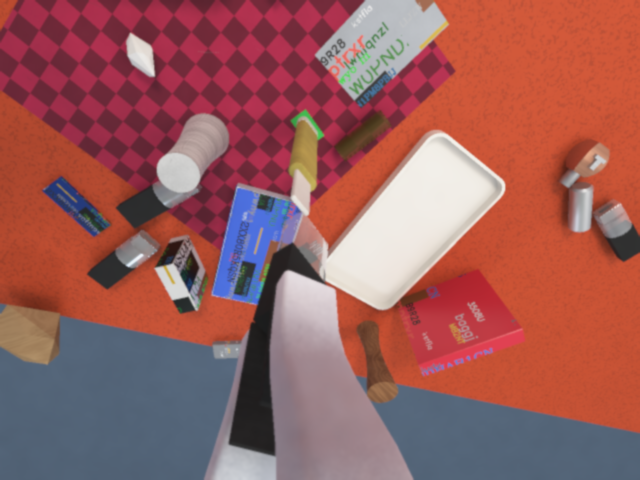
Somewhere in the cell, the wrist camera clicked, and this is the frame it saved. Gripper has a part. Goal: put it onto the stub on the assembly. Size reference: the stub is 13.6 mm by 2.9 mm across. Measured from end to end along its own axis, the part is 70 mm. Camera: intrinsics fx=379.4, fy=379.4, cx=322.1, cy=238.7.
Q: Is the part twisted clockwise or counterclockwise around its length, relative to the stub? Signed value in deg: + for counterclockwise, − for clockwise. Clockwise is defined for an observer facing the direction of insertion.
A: -1.4
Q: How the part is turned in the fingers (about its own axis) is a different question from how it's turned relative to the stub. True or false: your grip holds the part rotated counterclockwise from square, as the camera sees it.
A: False
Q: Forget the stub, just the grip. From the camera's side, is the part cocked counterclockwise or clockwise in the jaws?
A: clockwise
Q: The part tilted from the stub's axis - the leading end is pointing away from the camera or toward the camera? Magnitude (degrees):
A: away, 4.0°
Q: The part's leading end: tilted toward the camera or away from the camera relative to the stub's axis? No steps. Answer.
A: away
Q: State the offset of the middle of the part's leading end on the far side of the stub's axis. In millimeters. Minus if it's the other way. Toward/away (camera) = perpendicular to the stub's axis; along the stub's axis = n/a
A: 2
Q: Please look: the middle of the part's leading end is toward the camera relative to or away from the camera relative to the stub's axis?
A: away
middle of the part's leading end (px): [306, 233]
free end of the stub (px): [299, 206]
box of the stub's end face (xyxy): [292, 197, 307, 215]
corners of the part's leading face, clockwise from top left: [283, 221], [302, 209], [328, 244], [310, 255]
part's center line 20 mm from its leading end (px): [302, 254]
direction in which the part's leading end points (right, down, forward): [0.04, -0.47, 0.88]
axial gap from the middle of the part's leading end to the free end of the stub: 22 mm
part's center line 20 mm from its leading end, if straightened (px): [305, 257]
